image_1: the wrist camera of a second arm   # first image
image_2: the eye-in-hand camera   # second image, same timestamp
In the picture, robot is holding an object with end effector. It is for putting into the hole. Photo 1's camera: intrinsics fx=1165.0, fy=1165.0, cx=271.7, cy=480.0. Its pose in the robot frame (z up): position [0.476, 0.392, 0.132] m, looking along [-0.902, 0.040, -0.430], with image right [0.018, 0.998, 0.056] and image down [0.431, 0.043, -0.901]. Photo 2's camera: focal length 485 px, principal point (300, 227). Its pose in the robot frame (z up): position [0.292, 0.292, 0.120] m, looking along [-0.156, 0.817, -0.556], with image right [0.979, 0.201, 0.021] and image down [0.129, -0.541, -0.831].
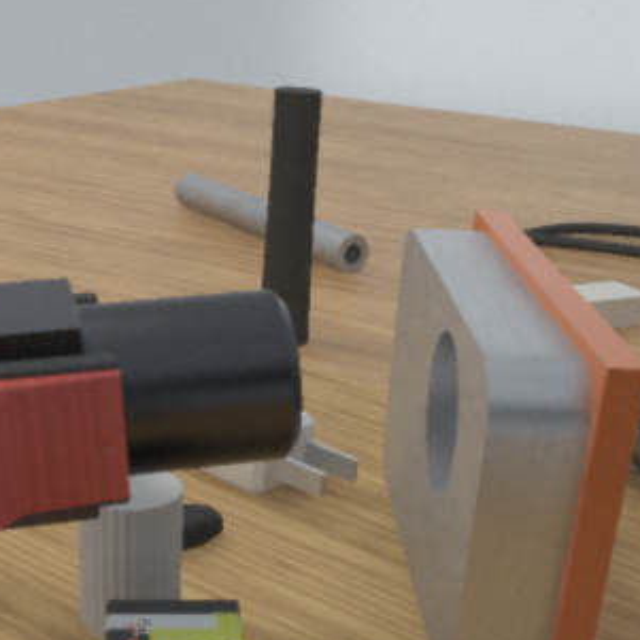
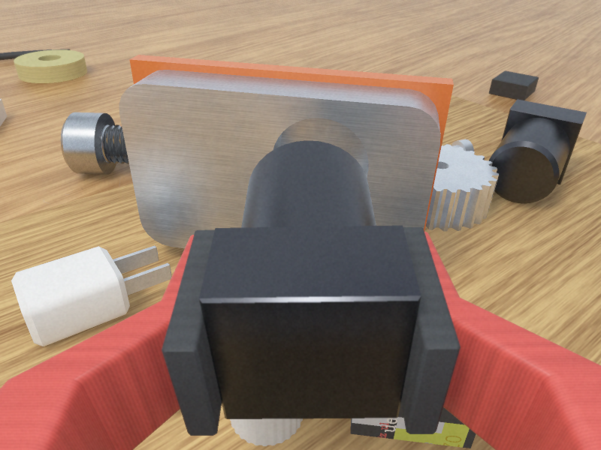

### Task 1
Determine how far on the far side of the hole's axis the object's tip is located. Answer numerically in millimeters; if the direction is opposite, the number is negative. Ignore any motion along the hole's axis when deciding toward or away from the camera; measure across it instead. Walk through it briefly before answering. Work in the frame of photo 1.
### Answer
Photo 1: tip at (284, 373), hole at (441, 414)
Photo 2: tip at (308, 190), hole at (319, 164)
Let g be the gap along the axis, d the offset away from photo 1's camera, and s the offset downward in photo 1
s ≈ -6.3 mm
In photo 1 it looks 29.1 mm out along the axis: 0.98 g + 0.19 d = 29.1
In photo 2 it looks -0.5 mm across the axis (right is positive): -0.8 d + 0.6 s = -0.5
Solving: g = 30.5 mm, d = -4.1 mm
Answer: -4.1

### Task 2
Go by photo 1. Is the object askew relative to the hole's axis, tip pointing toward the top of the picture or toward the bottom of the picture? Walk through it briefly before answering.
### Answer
Tip at (284, 373)
30 mm back along its center line: (123, 389)
If it were straight, that would be at (122, 366)
The difference has a component of 23.0 px toward the bottom of the picture
At about 5.49 px/mm, that's 23.0 / 5.49 = 4.2 mm
Its tail end leans asin(4.2 / 30) = 8° that way, so its tip points toward the top of the picture
Answer: Up

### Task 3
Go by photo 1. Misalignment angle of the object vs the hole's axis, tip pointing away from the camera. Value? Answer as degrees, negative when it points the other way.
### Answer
9
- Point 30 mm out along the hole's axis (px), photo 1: (284, 407)
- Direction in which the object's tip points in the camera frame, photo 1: [0.98, -0.11, 0.18]
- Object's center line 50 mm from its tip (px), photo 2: (310, 341)
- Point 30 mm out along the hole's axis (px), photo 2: (301, 212)
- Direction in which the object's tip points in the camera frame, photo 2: [0.00, -0.62, 0.79]
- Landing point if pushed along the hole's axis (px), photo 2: (325, 144)
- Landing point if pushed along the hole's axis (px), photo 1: (447, 380)
